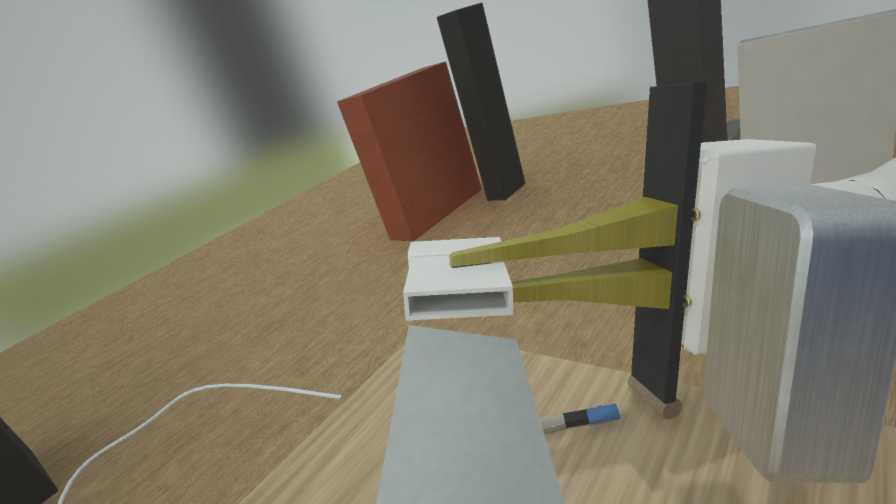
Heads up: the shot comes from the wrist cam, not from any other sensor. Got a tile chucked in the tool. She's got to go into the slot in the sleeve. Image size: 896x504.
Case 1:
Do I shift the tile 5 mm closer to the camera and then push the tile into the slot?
No. Twist the tile 12° counterclockwise, as seen from its tail end. Then make that move, and slide it straight in.
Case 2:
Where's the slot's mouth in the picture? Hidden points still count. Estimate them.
(458, 303)
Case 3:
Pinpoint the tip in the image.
(461, 341)
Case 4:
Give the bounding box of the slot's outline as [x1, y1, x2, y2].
[407, 290, 508, 316]
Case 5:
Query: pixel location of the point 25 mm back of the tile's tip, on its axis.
(463, 390)
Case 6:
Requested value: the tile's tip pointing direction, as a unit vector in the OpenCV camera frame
[-0.01, -0.30, 0.95]
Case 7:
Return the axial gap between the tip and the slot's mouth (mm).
16
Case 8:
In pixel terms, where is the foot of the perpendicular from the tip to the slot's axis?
(459, 325)
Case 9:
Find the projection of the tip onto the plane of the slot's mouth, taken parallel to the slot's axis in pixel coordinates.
(459, 318)
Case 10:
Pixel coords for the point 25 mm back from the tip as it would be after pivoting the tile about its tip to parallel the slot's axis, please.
(463, 390)
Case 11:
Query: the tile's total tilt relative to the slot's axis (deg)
0
